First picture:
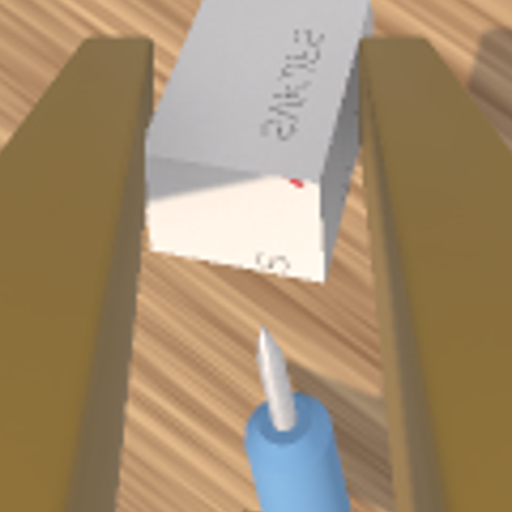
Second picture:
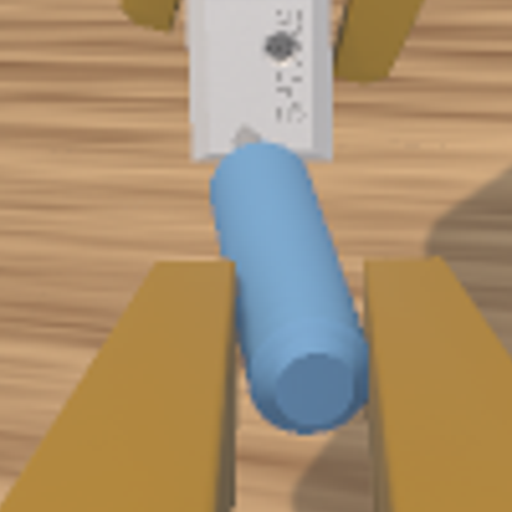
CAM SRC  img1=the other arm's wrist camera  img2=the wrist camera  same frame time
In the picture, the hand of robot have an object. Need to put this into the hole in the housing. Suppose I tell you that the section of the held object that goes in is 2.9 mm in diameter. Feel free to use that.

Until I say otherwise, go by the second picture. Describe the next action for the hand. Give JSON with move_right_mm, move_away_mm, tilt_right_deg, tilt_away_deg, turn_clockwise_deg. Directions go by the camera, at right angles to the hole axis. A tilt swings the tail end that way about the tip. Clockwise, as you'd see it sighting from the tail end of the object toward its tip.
{"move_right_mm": 4.2, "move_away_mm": -0.7, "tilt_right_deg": -7, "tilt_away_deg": 3, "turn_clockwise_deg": 0}
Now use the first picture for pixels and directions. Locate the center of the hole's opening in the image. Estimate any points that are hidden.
(287, 209)
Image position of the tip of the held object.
(262, 326)
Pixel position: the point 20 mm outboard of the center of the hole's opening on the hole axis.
(297, 336)
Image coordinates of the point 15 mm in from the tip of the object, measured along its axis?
(285, 421)
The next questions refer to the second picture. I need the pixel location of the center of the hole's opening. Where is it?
(280, 48)
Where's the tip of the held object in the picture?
(242, 126)
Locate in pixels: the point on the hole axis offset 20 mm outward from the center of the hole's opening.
(280, 119)
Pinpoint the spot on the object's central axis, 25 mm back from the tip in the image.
(270, 225)
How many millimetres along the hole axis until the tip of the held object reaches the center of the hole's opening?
20.3 mm
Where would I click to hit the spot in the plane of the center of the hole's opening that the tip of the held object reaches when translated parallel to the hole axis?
(246, 53)
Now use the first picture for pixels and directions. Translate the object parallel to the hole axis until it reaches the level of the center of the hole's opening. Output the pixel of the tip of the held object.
(250, 198)
